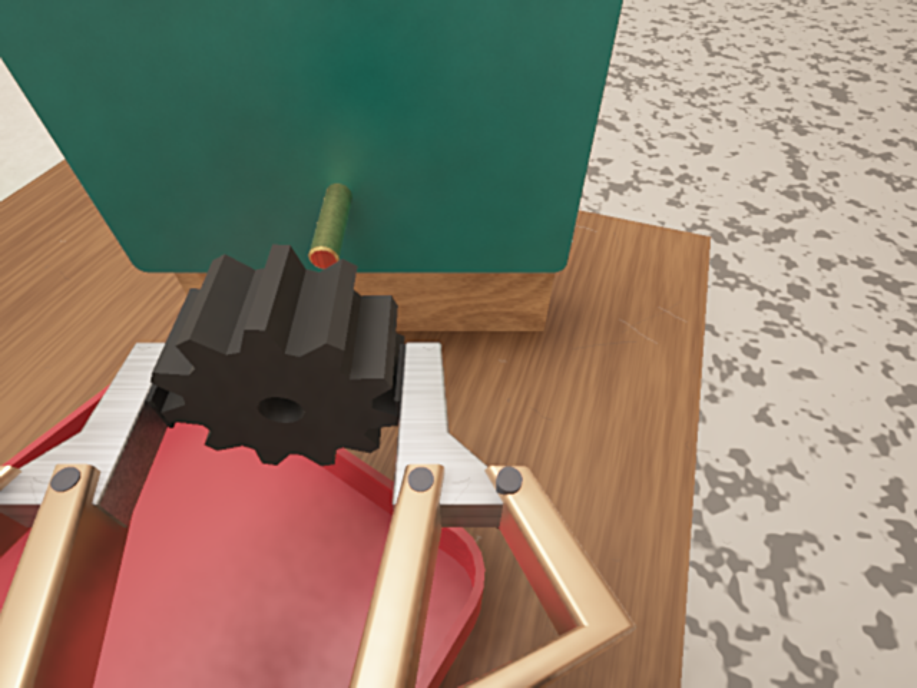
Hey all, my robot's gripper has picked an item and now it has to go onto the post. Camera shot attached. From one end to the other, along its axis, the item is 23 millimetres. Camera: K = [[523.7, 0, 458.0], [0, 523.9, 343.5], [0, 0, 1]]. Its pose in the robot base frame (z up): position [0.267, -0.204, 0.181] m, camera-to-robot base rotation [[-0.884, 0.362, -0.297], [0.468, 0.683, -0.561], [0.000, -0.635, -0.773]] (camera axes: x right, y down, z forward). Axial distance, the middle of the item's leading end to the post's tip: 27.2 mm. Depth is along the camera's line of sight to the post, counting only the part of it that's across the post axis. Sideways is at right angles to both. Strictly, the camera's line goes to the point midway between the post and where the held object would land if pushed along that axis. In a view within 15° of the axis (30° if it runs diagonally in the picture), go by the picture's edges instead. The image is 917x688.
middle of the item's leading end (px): [300, 328]
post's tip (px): [323, 259]
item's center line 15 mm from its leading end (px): [288, 379]
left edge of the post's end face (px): [310, 256]
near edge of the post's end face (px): [325, 250]
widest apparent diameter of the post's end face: 26 px
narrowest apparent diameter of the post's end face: 18 px
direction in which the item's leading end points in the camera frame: [-0.02, -0.75, 0.66]
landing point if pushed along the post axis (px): [320, 250]
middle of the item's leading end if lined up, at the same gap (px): [304, 336]
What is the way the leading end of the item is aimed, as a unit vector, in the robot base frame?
[-0.45, -0.89, -0.03]
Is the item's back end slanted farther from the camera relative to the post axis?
no
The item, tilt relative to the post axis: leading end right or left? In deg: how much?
1 deg left
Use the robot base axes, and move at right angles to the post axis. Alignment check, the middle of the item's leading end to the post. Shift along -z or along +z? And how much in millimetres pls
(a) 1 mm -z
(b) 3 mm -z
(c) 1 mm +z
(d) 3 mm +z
b
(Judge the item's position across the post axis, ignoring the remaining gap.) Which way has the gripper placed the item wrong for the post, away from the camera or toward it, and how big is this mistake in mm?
Toward the camera, 3 mm.
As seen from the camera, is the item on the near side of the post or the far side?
near
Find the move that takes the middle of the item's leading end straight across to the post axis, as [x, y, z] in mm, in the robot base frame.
[-0.2, 0.1, -3.1]
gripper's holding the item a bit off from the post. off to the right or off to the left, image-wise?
to the left
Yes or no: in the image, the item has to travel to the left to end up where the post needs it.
No
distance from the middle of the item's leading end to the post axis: 3 mm
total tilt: 2 deg
